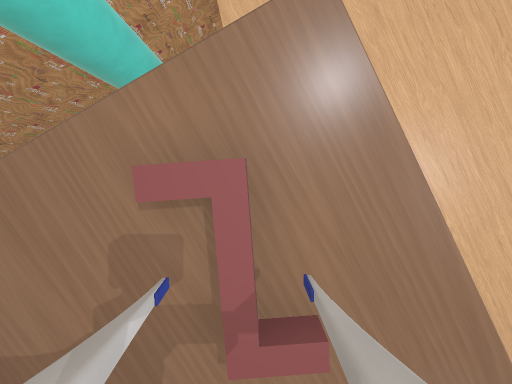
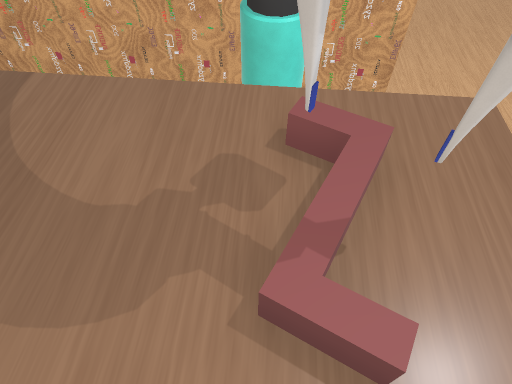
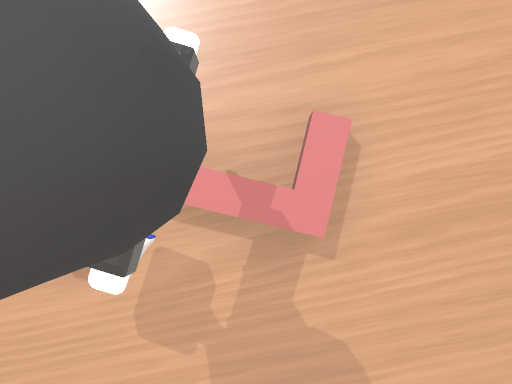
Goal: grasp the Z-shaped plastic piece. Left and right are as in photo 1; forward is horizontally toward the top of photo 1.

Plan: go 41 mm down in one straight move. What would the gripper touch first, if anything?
Nothing
